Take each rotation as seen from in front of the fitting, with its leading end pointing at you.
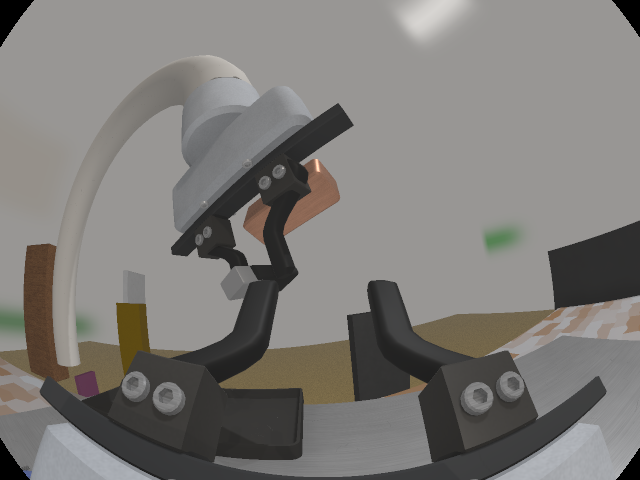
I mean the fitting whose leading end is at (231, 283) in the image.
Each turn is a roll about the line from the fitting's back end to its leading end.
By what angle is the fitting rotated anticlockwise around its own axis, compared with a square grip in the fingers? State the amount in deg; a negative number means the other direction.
+14
